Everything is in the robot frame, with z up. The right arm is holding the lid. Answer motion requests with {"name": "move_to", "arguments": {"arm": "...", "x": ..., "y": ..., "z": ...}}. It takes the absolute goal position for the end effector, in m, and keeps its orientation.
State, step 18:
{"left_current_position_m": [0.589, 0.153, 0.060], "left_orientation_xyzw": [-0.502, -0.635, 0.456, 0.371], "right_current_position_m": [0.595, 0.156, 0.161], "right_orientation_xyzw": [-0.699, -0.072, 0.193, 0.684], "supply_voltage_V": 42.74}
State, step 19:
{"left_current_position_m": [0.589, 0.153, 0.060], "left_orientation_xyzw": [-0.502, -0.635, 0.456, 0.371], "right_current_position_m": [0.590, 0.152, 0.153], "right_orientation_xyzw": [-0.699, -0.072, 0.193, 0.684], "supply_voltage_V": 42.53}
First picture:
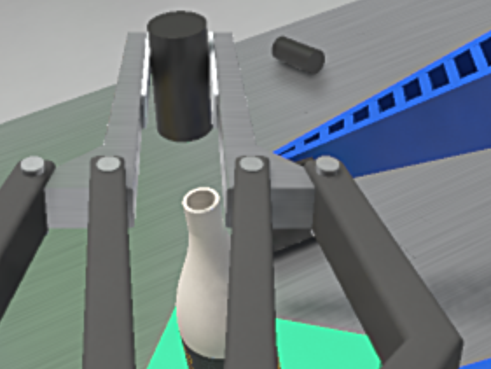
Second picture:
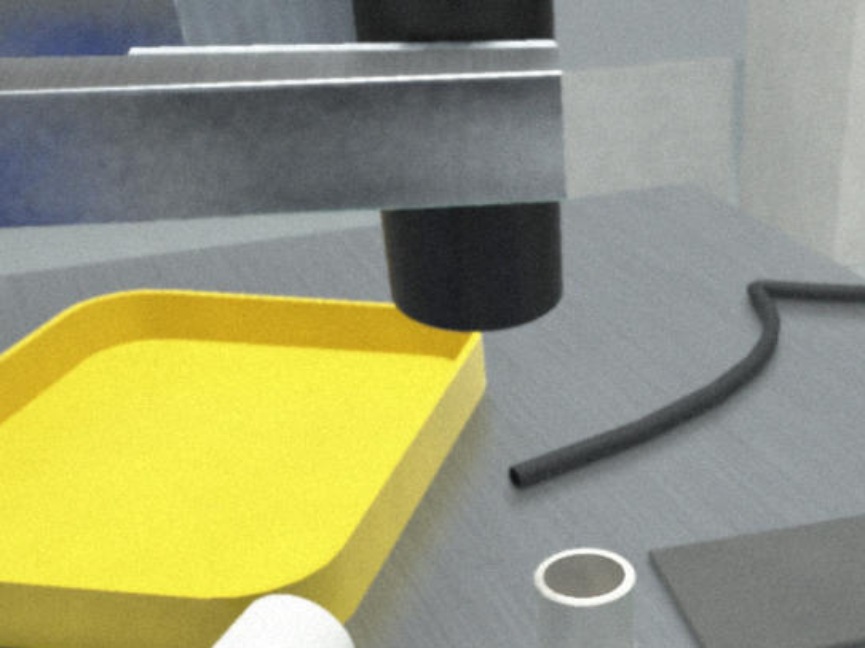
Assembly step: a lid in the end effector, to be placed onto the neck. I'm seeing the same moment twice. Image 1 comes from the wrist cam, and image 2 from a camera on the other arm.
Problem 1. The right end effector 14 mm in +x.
{"name": "move_to", "arguments": {"arm": "right", "x": 0.604, "y": 0.152, "z": 0.153}}

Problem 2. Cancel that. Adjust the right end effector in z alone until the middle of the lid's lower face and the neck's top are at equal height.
{"name": "move_to", "arguments": {"arm": "right", "x": 0.590, "y": 0.152, "z": 0.120}}
